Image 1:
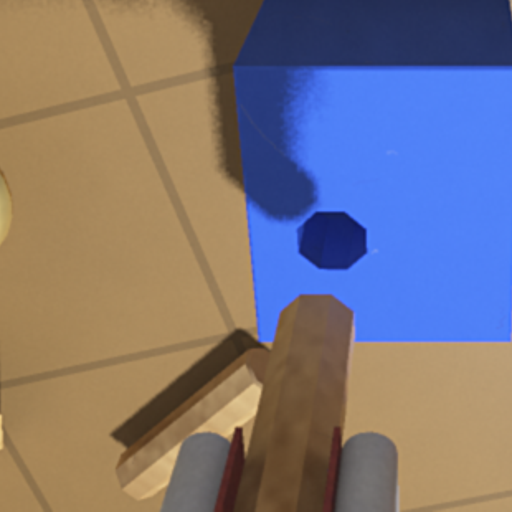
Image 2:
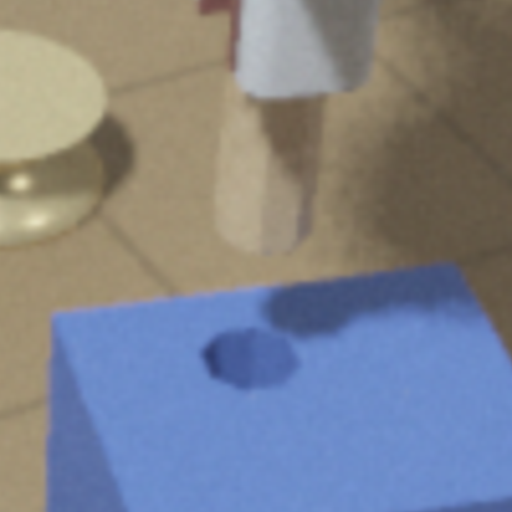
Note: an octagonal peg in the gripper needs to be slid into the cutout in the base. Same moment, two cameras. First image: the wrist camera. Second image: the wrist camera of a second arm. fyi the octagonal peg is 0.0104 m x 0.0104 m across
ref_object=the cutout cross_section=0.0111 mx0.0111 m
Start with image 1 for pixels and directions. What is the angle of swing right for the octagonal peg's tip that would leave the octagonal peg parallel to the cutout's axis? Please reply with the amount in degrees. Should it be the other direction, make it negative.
0
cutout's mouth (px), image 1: (332, 241)
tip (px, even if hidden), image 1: (318, 321)
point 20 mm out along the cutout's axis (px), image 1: (317, 325)
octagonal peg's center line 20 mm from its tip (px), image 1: (299, 429)
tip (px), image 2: (262, 229)
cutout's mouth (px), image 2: (250, 358)
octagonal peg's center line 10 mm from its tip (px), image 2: (269, 158)
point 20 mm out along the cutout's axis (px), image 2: (262, 223)
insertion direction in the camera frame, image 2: [-0.11, 0.77, 0.63]
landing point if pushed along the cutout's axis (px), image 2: (250, 359)
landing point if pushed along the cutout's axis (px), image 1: (332, 241)

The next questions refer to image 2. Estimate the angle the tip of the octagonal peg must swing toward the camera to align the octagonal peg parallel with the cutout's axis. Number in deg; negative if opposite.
0
